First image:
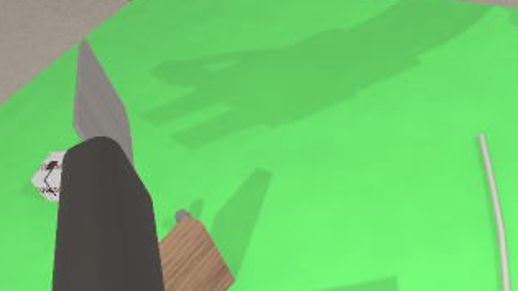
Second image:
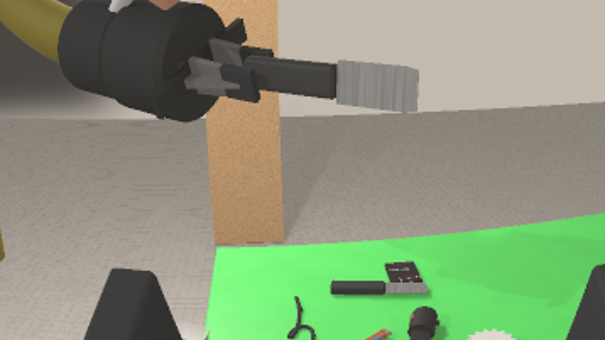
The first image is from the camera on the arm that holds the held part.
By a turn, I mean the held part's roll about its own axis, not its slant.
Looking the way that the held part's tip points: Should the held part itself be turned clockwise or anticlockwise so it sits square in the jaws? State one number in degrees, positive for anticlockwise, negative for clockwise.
-26.8

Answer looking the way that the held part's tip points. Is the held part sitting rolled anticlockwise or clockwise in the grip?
anticlockwise
